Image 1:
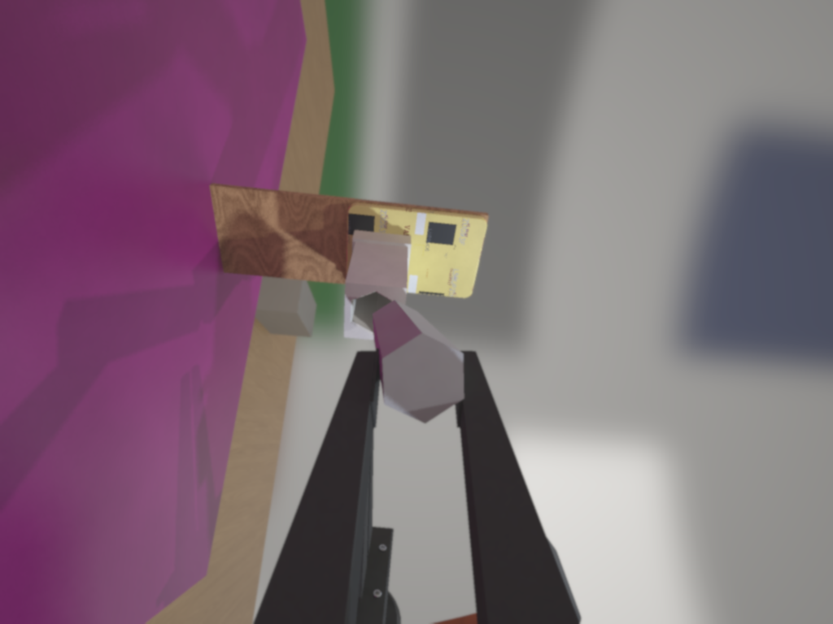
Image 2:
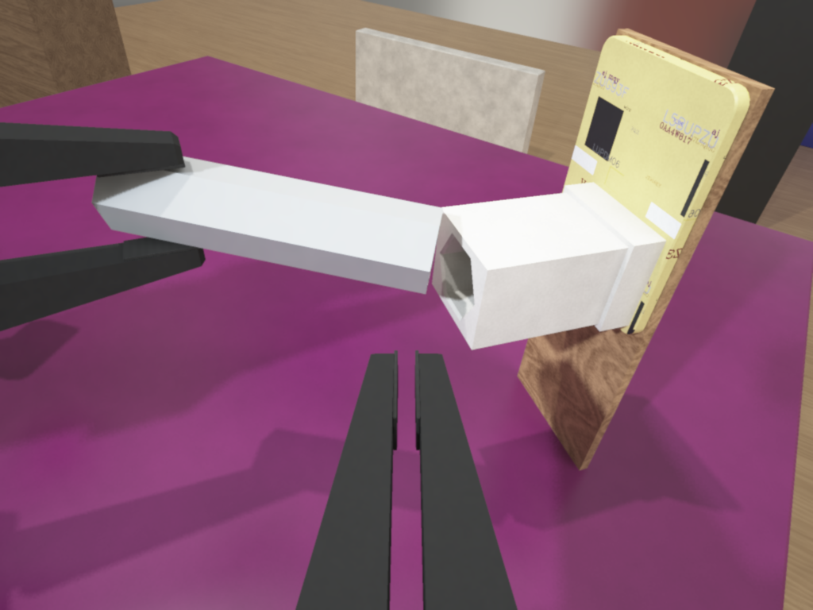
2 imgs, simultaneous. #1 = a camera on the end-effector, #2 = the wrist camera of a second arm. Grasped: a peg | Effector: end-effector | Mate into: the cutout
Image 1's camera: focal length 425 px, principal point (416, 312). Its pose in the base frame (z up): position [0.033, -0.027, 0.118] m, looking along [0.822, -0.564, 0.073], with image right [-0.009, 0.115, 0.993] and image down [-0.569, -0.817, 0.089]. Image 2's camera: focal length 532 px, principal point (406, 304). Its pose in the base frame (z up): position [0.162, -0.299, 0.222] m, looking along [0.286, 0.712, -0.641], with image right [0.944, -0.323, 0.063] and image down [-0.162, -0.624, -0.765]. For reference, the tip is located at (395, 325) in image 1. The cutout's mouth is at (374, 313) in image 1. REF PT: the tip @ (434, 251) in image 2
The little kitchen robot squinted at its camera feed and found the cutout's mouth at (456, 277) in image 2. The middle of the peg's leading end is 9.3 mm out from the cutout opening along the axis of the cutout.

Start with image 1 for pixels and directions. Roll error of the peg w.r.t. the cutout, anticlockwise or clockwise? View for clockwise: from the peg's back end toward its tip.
Anticlockwise

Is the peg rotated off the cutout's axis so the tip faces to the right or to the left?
Left

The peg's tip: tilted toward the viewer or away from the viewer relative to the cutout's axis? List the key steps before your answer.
If it were straight, the peg would be seen about 37° from end-on
It's seen about 10° from end-on
Its back end leans 37 - 10 = 27° toward the viewer, so its tip points away from the viewer
Answer: Away
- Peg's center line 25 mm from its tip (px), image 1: (399, 332)
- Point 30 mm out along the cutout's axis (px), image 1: (370, 347)
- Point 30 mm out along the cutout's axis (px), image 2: (372, 291)
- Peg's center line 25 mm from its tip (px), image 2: (359, 236)
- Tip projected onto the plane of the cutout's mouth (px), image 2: (460, 247)
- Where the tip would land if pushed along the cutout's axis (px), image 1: (396, 315)

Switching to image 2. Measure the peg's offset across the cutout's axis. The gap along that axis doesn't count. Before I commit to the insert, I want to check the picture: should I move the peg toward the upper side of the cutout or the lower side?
Move it toward the lower side in the picture.
